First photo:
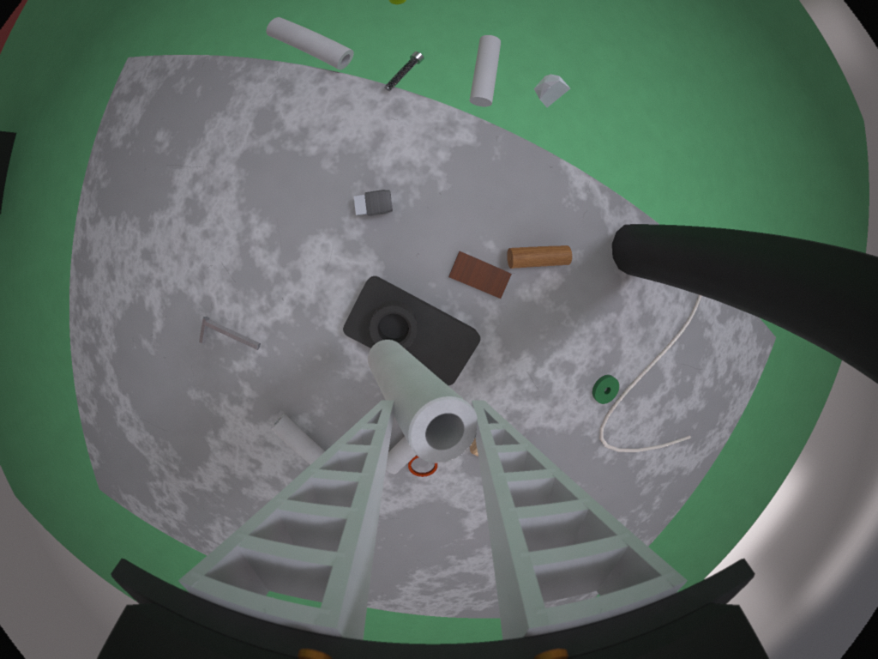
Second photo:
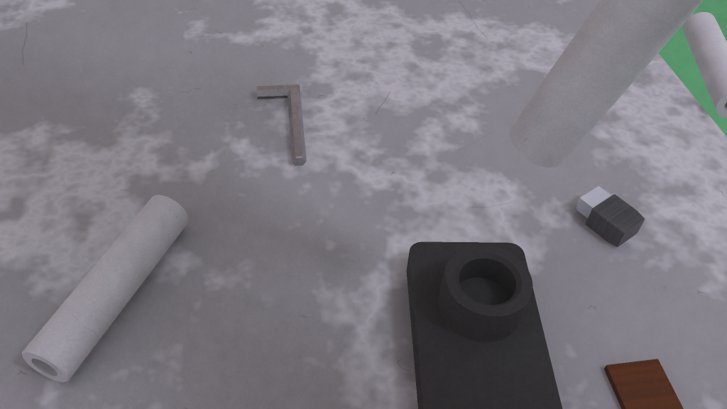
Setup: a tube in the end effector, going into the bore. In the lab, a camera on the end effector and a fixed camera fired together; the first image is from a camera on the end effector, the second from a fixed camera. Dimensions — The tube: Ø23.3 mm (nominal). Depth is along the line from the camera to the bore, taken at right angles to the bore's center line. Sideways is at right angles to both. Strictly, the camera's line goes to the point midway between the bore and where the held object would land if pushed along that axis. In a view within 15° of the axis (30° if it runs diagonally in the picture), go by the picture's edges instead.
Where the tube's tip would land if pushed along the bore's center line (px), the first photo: (392, 323)
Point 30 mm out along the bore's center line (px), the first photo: (391, 340)
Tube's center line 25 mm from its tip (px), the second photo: (574, 95)
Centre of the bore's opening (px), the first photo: (393, 329)
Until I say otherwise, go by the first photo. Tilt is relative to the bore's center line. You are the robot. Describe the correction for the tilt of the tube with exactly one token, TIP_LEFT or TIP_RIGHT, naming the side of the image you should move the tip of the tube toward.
TIP_RIGHT
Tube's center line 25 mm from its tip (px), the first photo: (395, 369)
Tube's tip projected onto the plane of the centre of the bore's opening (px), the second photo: (496, 274)
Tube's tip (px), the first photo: (386, 359)
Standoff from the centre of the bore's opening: 0.0808 m
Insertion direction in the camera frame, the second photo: [-0.04, 0.68, 0.73]
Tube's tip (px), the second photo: (538, 141)
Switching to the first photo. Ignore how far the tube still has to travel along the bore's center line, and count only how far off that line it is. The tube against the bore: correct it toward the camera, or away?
away
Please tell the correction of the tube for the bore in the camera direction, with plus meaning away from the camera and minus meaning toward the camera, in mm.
+4.7 mm
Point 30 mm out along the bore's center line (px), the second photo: (501, 235)
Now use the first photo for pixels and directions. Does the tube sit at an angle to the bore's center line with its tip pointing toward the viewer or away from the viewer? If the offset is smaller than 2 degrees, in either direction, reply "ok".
Away
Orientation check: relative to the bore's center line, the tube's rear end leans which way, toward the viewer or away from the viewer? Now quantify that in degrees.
10 degrees toward
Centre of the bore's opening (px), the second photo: (488, 278)
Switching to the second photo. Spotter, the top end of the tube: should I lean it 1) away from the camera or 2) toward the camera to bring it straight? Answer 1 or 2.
1
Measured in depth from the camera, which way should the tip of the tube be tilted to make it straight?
Toward the camera
